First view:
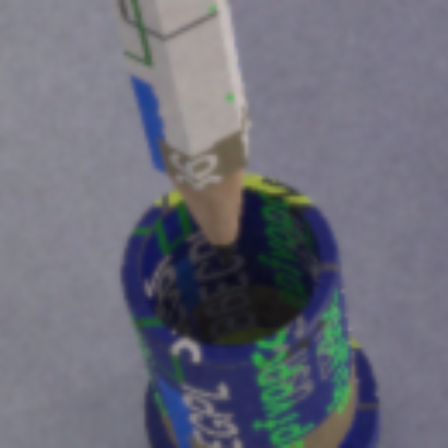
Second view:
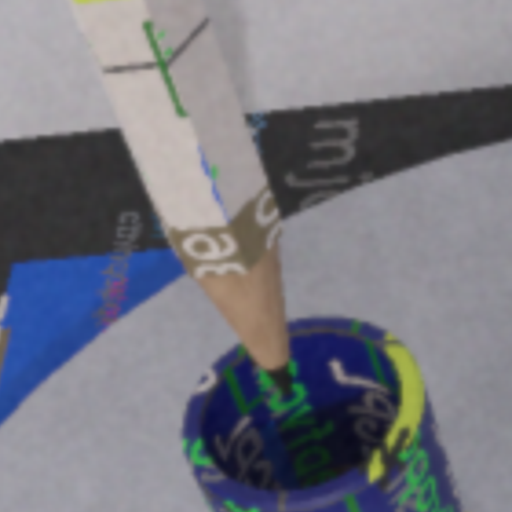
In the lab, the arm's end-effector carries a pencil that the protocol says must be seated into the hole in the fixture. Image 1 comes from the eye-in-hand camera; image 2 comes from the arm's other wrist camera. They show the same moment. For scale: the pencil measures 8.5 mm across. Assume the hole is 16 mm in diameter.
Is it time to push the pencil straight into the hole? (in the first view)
Yes. It's lined up and straight, so slide it straight in.
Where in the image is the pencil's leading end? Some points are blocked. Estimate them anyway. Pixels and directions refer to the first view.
[227, 258]
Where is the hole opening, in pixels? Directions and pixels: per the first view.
[229, 265]
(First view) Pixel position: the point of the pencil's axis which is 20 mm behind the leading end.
[197, 122]
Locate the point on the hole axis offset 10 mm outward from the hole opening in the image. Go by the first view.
[215, 201]
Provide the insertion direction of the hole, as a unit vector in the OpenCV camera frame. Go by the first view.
[0.02, 0.33, 0.94]
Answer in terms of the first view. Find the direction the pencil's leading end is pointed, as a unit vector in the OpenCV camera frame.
[0.02, 0.33, 0.94]
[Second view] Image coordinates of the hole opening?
[300, 407]
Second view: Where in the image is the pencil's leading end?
[287, 392]
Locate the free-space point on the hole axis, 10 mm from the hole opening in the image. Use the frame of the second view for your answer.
[266, 320]
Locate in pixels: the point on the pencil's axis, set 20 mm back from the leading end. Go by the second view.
[215, 206]
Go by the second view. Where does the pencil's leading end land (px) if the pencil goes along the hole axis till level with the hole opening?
[293, 408]
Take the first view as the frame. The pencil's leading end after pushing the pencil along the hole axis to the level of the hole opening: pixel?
[229, 270]
